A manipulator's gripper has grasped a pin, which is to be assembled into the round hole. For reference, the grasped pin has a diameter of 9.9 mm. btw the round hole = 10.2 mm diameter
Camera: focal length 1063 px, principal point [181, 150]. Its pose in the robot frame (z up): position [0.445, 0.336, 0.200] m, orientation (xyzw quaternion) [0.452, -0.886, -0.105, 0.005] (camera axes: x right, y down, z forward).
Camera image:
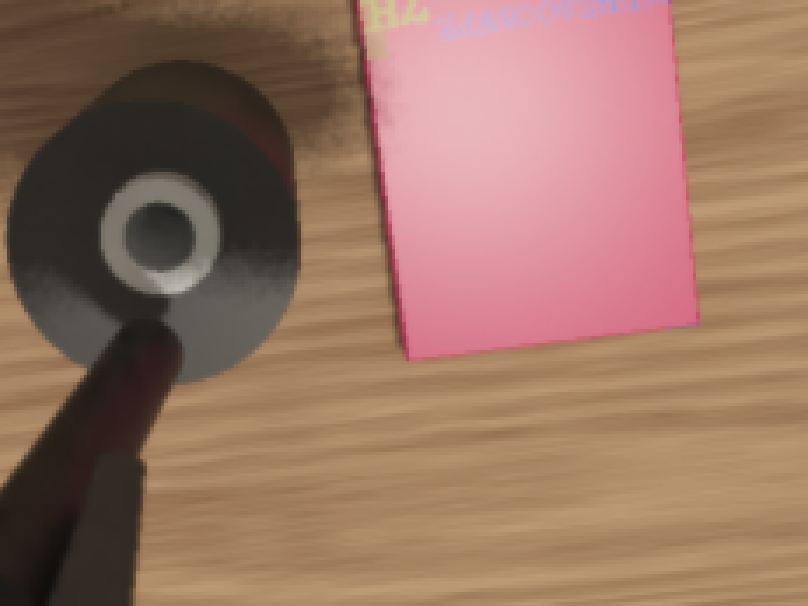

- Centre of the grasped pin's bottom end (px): [147, 353]
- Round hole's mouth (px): [159, 237]
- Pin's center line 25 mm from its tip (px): [104, 424]
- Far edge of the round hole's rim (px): [148, 270]
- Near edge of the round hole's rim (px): [171, 204]
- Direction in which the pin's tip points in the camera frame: [0.16, -0.12, 0.98]
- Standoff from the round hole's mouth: 10.9 mm
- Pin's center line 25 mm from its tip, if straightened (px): [120, 440]
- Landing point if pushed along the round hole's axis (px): [156, 325]

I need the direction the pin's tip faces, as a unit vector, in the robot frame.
[-0.10, -0.02, -1.00]

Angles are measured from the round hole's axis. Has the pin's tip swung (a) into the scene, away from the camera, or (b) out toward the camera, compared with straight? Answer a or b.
a

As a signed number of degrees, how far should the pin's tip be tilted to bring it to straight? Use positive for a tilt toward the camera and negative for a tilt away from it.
+2°

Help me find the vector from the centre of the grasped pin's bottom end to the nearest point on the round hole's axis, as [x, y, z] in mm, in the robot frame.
[10.1, -8.1, 0.0]

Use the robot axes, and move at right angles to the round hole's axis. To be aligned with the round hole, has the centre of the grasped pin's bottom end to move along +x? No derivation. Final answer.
Yes

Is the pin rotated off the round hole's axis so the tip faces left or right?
Right

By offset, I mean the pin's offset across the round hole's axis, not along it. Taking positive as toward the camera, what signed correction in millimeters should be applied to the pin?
+12.4 mm
